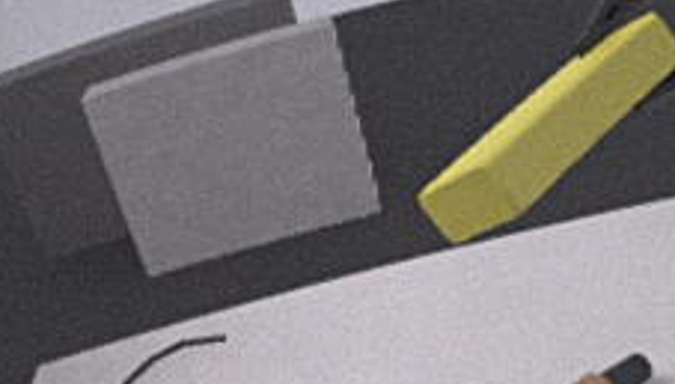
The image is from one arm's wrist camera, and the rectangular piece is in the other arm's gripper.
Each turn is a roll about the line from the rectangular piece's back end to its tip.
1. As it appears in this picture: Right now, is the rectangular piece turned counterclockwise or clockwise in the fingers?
Clockwise
